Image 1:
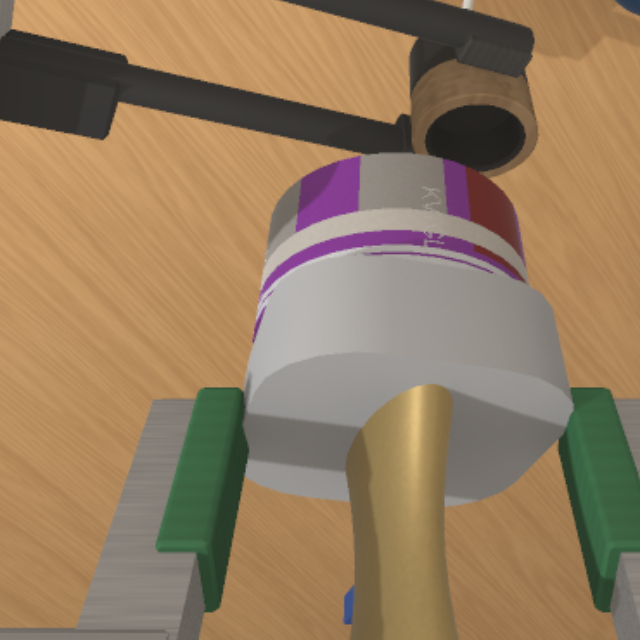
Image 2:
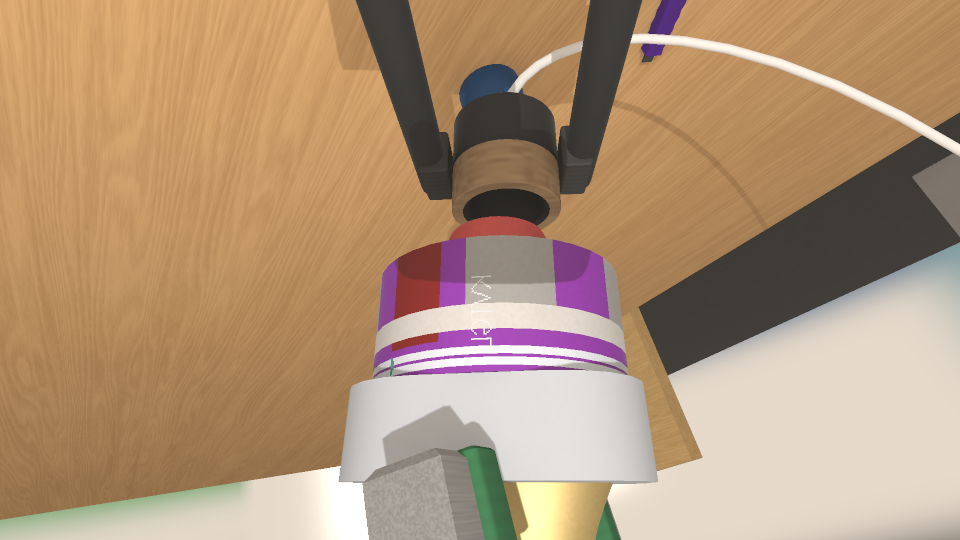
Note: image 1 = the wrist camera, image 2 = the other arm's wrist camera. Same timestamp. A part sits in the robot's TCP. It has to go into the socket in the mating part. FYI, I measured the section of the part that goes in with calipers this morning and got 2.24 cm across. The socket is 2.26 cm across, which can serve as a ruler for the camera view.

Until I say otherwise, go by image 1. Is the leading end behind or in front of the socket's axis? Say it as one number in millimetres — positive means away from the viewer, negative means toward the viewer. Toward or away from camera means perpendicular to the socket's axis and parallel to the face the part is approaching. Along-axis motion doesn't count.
-8
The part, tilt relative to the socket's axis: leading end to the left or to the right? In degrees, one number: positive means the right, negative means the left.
0
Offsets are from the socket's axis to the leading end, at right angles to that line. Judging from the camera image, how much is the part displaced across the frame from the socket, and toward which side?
19 mm toward the left
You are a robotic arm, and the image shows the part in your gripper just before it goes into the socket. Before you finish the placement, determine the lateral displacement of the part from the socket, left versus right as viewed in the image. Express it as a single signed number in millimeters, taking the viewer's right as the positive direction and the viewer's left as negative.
-19 mm
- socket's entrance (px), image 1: [475, 140]
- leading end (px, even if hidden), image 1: [393, 187]
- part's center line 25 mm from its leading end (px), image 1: [394, 291]
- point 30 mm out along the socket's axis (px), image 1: [488, 245]
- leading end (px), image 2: [497, 239]
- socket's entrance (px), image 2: [506, 212]
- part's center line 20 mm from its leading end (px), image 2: [498, 322]
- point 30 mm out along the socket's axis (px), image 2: [508, 312]
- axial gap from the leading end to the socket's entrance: 19 mm
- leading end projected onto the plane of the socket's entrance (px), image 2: [496, 169]
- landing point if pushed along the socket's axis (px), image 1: [393, 123]
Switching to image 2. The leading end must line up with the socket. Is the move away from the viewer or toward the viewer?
away
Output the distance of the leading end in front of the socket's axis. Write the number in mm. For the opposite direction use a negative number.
21
